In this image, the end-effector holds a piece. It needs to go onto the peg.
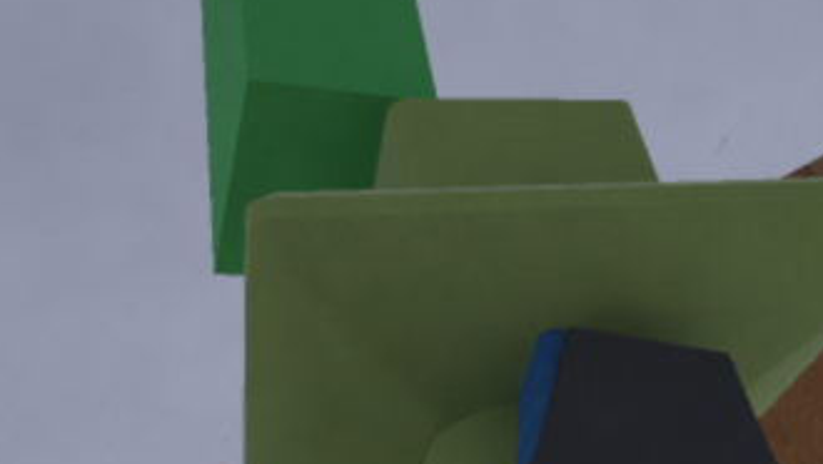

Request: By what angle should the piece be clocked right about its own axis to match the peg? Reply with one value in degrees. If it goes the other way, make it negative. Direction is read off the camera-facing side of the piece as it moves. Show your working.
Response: Across its leading end, its midline runs from (367, 220) to (582, 212)
Matched to the peg, that would run from (369, 212) to (578, 220)
So it's rolled about 7° left
=> +7
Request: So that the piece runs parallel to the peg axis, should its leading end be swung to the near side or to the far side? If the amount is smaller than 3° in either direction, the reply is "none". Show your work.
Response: Leading end at (479, 216)
10 mm back along its center line: (503, 305)
If it were straight, that would be at (499, 304)
The difference has a component of 1.4 px to the far side
At about 6.02 px/mm, that's 1.4 / 6.02 = 0.2 mm
Its rear end leans asin(0.2 / 10) = 1° that way, so its leading end points to the near side
=> none
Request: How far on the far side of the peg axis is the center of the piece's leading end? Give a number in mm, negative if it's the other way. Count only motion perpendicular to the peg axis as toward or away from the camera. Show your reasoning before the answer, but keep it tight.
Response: Leading end at (479, 216), peg at (317, 194)
Gap along the axis ≈ 2.4 mm
Pushed straight on, it lands at (474, 196)
Its miss has a component of 25.6 px to the far side
Scale that way ≈ 6.91 px/mm
Offset = 25.6 / 6.91 = 3.7 mm
=> +3.7
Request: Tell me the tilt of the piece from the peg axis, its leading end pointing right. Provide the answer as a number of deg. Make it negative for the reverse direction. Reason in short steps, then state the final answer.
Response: Leading end at (479, 216)
10 mm back along its center line: (503, 305)
If it were straight, that would be at (499, 304)
The difference has a component of 3.8 px right
At about 11.24 px/mm, that's 3.8 / 11.24 = 0.3 mm
Its rear end leans asin(0.3 / 10) = 2° that way, so its leading end points left
=> -2
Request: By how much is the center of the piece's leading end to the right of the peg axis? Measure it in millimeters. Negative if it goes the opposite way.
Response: +14.1
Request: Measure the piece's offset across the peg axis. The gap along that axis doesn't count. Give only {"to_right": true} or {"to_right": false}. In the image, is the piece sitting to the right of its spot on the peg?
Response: {"to_right": true}
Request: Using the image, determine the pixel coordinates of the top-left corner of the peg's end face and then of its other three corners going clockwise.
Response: (247, 79), (438, 102), (370, 280), (213, 274)
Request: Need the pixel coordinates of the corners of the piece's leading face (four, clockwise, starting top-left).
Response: (388, 95), (634, 97), (542, 300), (351, 314)
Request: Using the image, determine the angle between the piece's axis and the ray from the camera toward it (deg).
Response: 54°
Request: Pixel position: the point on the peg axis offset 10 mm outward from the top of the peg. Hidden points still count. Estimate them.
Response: (328, 285)
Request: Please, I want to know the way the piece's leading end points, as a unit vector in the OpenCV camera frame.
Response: [-0.25, -0.84, 0.49]
